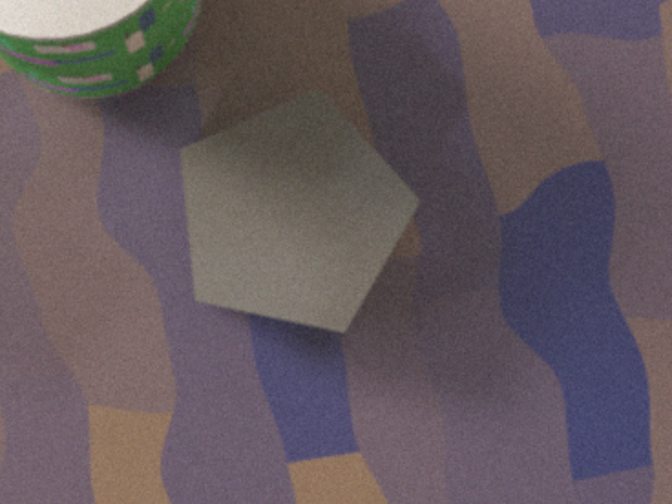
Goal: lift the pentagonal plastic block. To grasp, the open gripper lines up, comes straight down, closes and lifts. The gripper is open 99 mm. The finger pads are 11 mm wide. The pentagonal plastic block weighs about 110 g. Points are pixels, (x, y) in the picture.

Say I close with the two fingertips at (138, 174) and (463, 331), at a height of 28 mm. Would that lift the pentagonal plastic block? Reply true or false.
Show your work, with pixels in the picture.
Way in: clear.
The fingers overlap it by 17 mm from their tips.
Width at the pads: 57 mm
Once gripped, the pads press on it about 20° from head-on.
Weight: about 110 g
Center of mass: (288, 217), 8 mm horizontally from the middle of where it's gripped
The pads can hold that.
Answer: true
